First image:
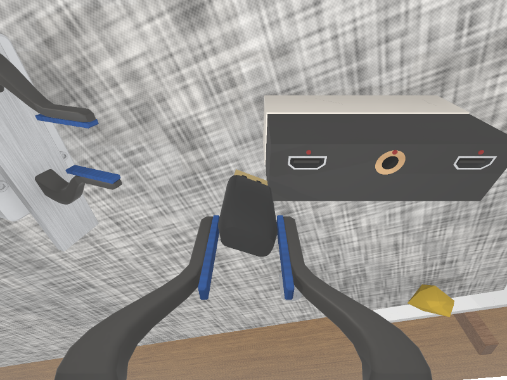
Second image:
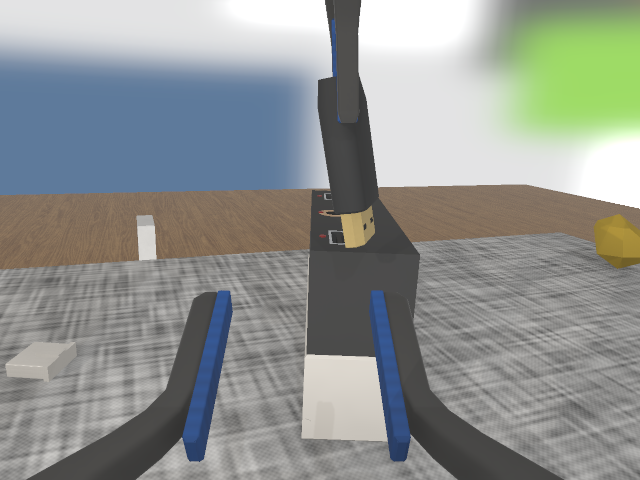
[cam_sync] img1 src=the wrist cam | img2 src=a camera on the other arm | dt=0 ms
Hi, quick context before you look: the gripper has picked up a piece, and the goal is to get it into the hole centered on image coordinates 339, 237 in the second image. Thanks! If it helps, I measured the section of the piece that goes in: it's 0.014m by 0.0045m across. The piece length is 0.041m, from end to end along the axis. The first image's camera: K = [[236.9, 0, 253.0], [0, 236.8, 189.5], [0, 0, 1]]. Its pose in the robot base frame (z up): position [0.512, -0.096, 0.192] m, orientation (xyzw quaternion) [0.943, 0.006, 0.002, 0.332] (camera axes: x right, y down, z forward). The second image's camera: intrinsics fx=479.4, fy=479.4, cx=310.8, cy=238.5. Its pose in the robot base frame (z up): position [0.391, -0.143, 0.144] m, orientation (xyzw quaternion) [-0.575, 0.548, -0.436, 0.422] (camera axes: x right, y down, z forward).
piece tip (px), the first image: (249,179)
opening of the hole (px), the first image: (306,162)
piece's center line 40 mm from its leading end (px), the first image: (247,241)
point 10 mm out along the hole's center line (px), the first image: (311,176)
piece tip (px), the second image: (362,239)
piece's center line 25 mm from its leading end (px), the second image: (348,142)
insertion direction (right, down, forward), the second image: [-0.04, 0.96, 0.26]
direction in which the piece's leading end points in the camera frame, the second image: [0.16, 0.95, 0.26]
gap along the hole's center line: 6.2 mm
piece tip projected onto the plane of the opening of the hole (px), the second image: (360,262)
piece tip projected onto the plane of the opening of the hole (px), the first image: (249,171)

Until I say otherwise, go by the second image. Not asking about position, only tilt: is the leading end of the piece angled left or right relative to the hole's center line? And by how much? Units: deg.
right, 12°

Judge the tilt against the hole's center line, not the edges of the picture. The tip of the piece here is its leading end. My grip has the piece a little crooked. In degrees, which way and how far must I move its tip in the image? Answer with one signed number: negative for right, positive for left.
12°

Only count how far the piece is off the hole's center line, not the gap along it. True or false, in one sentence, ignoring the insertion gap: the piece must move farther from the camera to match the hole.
True, it must move farther from the camera.

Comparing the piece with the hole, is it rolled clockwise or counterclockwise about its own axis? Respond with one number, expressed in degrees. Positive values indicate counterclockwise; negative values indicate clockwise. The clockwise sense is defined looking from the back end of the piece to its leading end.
-22

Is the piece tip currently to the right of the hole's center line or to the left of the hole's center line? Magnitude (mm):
right, 6.4 mm
